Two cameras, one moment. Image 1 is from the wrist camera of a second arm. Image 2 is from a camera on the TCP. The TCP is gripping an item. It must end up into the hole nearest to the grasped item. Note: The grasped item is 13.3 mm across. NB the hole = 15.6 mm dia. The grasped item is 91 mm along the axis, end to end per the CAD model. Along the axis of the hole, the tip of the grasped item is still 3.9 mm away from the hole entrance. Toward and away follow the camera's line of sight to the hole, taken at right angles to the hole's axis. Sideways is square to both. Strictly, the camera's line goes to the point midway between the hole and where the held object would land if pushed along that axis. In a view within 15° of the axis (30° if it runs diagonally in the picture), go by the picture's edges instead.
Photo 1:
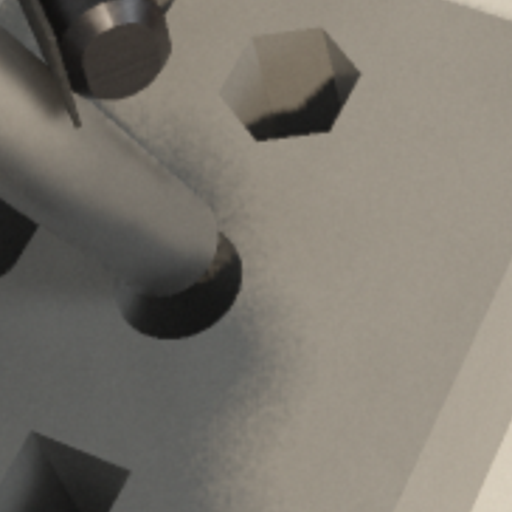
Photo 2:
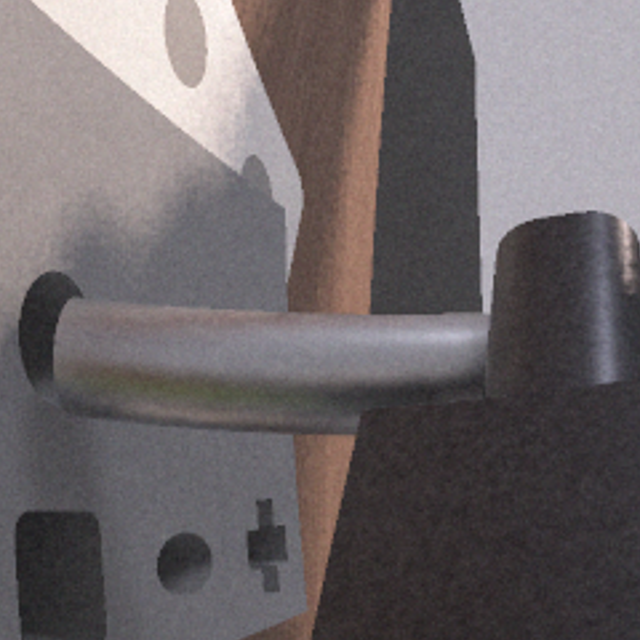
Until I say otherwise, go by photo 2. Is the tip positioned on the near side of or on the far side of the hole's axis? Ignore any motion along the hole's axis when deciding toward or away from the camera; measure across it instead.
Near side
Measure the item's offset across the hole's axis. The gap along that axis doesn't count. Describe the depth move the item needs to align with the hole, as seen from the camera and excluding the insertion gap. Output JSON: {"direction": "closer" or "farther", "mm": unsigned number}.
{"direction": "farther", "mm": 3}
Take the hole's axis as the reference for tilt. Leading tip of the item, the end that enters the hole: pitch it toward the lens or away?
Away
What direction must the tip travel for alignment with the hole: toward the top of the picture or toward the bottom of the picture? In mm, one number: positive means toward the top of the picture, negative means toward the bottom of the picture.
2
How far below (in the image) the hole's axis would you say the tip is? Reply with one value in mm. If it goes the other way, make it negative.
2
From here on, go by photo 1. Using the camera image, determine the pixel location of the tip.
[165, 241]
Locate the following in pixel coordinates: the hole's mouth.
[178, 279]
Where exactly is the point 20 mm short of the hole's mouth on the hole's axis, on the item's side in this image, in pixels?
[145, 198]
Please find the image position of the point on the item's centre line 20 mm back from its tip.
[104, 194]
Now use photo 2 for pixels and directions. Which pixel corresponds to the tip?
[74, 357]
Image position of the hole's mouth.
[58, 339]
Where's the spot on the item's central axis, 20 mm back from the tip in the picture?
[252, 371]
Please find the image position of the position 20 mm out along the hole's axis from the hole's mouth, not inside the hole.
[214, 341]
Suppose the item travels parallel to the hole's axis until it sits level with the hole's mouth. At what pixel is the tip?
[46, 355]
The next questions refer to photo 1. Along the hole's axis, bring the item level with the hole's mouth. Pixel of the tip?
[171, 256]
